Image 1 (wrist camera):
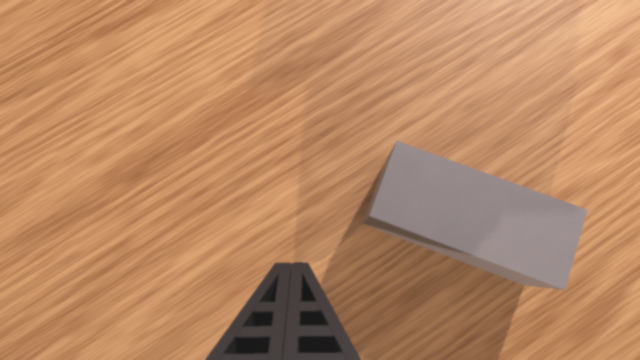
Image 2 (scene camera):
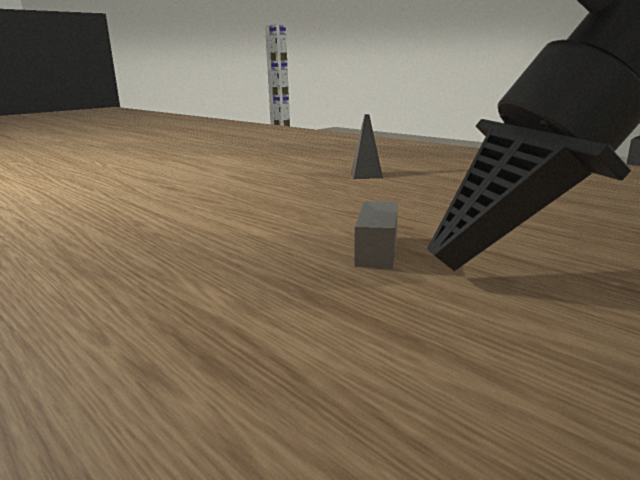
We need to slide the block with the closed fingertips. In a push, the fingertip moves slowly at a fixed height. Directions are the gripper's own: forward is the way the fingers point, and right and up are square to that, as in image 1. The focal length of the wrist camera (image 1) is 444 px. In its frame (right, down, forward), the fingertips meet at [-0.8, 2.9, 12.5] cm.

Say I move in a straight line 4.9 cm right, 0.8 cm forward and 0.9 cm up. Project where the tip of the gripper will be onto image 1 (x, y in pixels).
[462, 239]

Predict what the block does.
It slides along with almost no turn.
